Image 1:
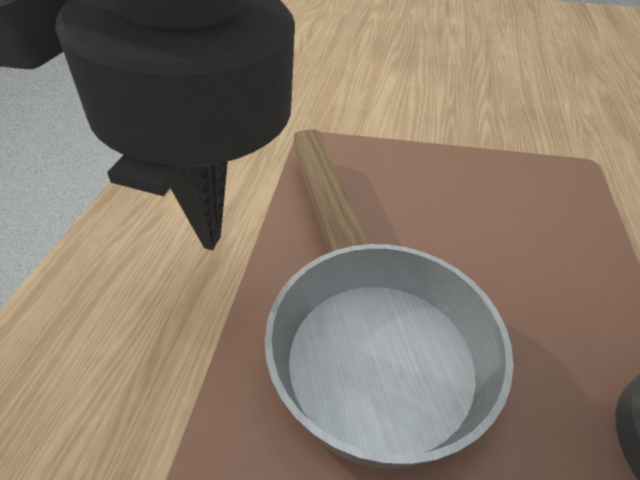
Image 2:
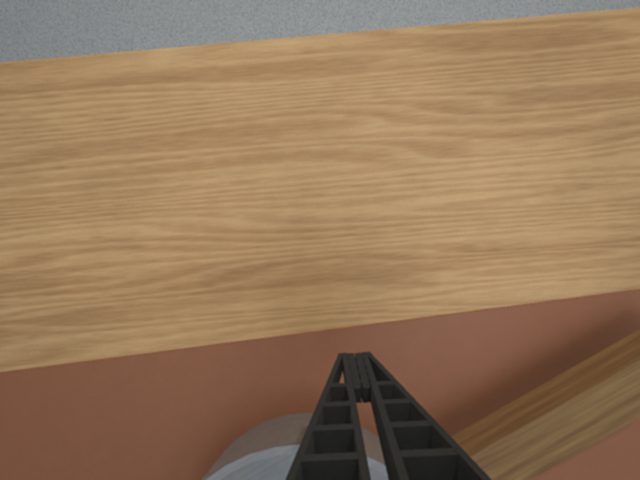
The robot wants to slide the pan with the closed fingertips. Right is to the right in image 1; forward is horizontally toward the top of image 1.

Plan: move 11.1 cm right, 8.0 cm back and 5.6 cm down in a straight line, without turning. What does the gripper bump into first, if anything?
The pan
